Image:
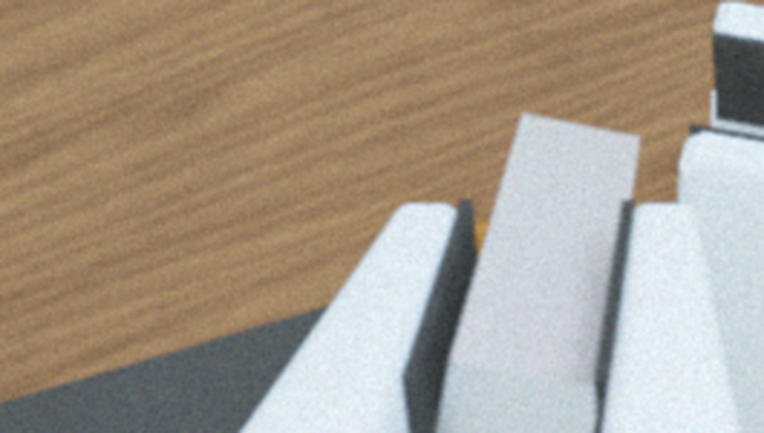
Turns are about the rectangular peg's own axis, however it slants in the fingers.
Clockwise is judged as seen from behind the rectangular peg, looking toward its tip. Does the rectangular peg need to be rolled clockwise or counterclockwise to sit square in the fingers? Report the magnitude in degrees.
Counterclockwise, 13°

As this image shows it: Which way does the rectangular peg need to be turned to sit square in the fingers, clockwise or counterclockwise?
Counterclockwise
